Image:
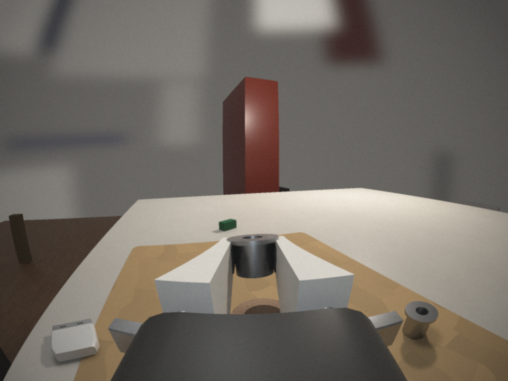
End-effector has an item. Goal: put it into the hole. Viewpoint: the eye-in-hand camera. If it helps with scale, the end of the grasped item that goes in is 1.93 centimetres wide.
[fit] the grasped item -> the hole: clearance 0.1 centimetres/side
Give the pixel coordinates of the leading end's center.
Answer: [255, 272]
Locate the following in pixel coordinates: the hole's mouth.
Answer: [264, 316]
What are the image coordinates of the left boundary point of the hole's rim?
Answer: [243, 316]
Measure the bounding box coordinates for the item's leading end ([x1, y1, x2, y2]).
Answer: [236, 267, 273, 278]
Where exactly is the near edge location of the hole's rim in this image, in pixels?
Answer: [264, 330]
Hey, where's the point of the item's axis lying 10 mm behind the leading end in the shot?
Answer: [253, 253]
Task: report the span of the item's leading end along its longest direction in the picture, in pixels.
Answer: 38
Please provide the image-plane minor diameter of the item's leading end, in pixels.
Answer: 11
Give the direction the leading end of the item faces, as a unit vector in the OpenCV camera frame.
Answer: [0.07, 1.00, -0.06]
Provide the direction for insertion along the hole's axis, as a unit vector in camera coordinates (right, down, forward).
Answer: [0.01, 0.99, 0.14]
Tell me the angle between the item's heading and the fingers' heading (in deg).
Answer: 105
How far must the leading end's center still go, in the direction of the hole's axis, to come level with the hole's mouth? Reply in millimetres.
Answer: 21.0 mm
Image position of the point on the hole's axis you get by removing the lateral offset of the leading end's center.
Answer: [265, 282]
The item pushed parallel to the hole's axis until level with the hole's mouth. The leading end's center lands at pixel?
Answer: [254, 305]
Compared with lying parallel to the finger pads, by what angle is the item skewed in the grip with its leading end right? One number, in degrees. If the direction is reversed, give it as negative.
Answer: 2
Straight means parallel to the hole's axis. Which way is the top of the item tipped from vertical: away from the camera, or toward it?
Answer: away
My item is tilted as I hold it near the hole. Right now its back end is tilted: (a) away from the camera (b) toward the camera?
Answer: a
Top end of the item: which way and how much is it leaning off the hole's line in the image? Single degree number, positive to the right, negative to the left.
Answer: -4°
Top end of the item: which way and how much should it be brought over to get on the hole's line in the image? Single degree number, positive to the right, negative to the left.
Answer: 4°
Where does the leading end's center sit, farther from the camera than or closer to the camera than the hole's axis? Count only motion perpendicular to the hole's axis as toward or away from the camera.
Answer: Farther
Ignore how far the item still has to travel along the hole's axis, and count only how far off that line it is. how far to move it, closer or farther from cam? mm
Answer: closer, 10.1 mm
